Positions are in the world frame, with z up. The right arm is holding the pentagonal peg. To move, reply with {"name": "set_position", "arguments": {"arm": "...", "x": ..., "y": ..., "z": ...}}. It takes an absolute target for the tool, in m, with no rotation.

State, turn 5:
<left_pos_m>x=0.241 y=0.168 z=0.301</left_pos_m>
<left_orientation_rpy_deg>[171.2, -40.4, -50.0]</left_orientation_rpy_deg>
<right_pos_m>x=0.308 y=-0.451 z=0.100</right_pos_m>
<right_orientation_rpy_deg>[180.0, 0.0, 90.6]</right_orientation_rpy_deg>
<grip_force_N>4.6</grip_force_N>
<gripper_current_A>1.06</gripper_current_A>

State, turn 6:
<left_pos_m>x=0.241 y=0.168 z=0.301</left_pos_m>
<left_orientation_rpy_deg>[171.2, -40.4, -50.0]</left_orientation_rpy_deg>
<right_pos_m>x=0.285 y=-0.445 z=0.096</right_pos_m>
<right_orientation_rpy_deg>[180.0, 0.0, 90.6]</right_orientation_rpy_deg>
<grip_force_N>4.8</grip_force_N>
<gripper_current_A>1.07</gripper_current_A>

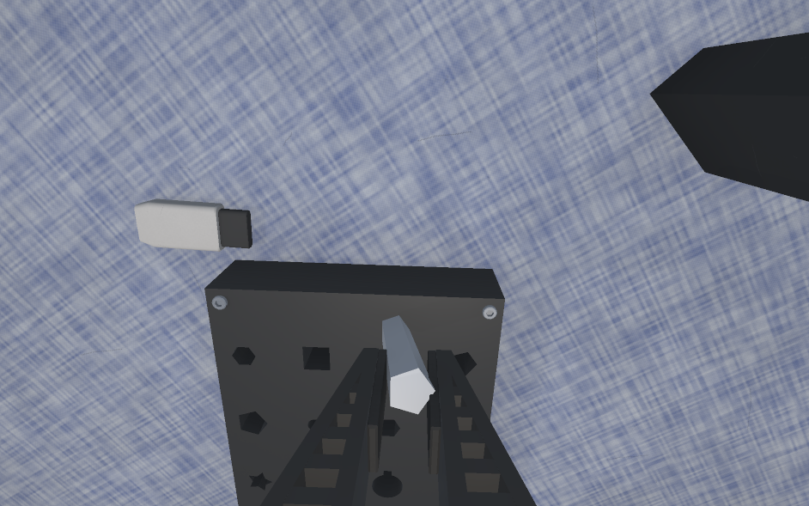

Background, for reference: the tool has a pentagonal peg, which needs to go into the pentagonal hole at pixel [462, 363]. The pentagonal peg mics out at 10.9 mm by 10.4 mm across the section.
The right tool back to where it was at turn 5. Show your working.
Now at x=0.285 y=-0.445 z=0.096
Move by x=0.023 y=-0.006 z=0.004
x: 0.285 + 0.023 = 0.308
y: -0.445 - 0.006 = -0.451
z: 0.096 + 0.004 = 0.100
Answer: {"name": "set_position", "arguments": {"arm": "right", "x": 0.308, "y": -0.451, "z": 0.100}}

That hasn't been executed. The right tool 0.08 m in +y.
{"name": "set_position", "arguments": {"arm": "right", "x": 0.285, "y": -0.365, "z": 0.096}}

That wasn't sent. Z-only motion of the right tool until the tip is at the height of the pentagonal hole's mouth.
{"name": "set_position", "arguments": {"arm": "right", "x": 0.285, "y": -0.445, "z": 0.089}}
